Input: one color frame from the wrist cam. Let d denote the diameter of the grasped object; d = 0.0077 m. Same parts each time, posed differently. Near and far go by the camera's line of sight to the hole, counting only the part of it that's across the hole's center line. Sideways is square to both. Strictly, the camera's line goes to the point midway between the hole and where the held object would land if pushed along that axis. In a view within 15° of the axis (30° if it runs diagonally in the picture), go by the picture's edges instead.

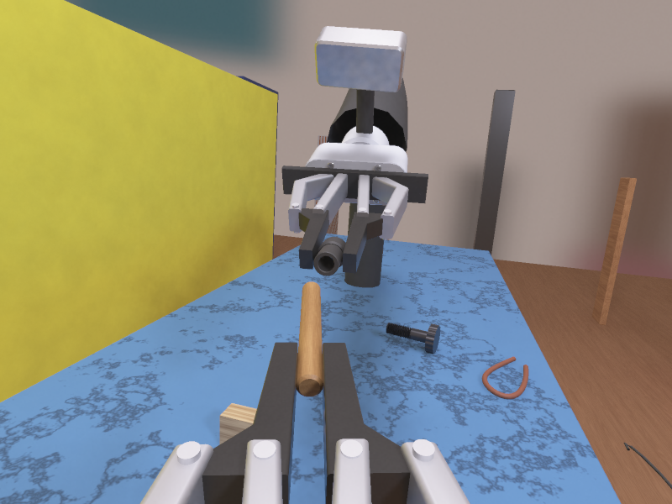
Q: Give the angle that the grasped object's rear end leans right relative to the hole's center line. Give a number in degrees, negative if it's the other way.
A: 12

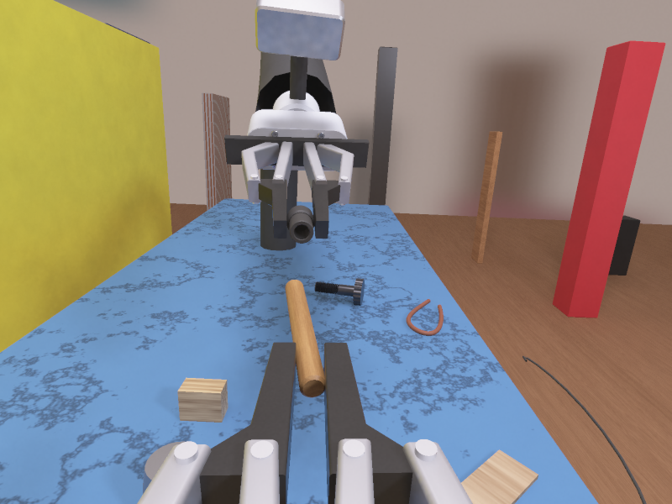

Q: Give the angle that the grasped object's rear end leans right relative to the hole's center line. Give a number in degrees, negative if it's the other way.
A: 4

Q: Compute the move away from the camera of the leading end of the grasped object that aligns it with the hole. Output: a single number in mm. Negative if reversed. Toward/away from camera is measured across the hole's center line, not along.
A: -6

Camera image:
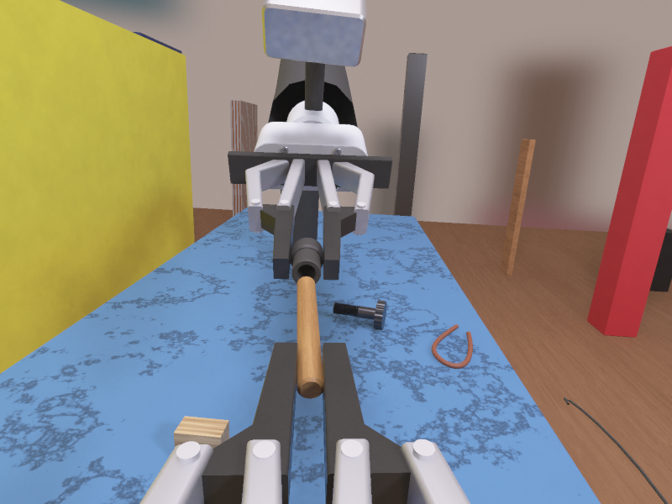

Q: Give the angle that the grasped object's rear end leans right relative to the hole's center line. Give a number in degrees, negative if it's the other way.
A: 2

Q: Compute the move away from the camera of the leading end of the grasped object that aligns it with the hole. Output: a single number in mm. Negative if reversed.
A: 0

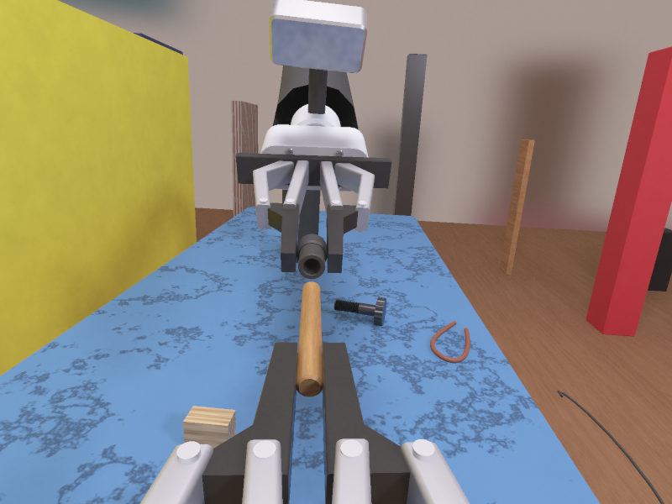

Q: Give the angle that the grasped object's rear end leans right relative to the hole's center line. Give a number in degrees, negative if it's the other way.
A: 0

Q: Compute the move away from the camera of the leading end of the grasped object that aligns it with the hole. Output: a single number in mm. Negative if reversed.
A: 0

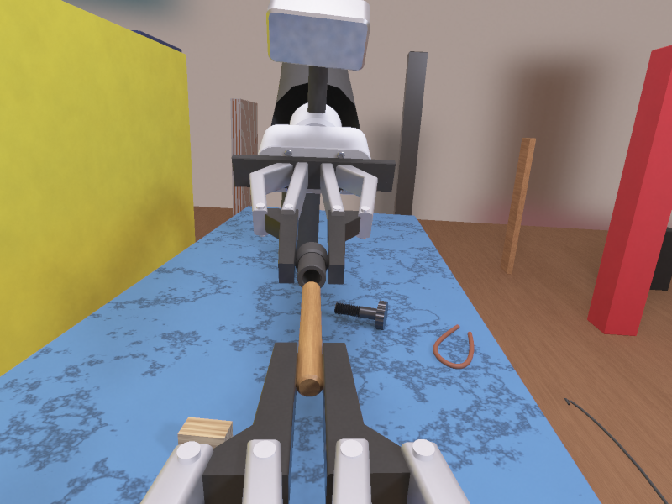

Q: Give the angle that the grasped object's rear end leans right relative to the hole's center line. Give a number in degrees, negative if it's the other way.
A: 0

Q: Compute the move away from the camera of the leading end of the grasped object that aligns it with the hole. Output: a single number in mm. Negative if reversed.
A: 0

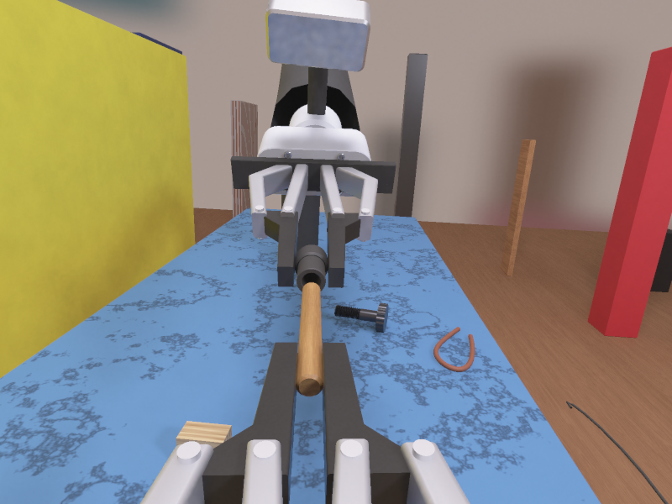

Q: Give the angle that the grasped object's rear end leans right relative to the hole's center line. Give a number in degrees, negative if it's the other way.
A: 0

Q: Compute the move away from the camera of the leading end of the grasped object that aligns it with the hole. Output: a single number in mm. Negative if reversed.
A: 0

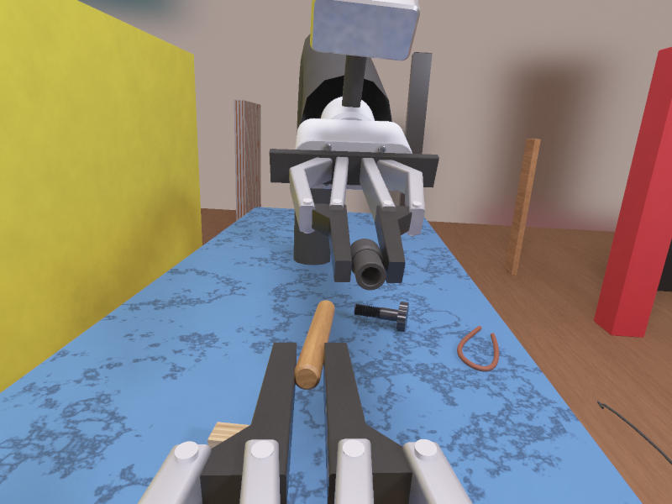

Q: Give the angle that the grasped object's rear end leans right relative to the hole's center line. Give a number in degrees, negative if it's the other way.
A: -4

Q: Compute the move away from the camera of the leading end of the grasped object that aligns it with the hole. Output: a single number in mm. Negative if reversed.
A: -11

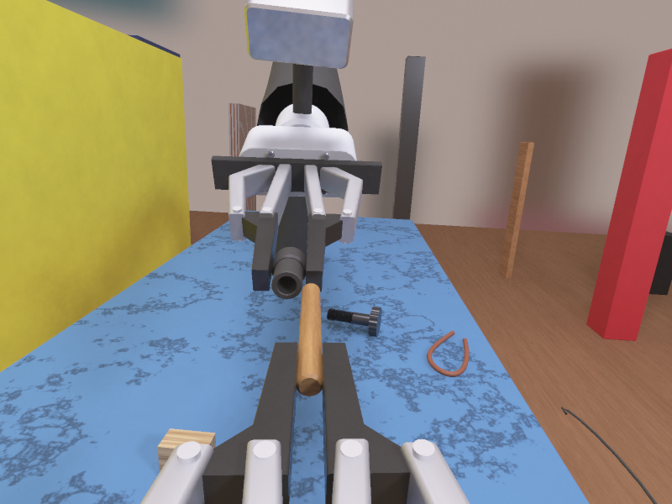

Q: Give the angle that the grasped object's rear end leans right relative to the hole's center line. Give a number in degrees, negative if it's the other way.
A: 0

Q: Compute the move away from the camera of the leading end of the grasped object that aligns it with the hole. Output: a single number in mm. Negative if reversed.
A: -1
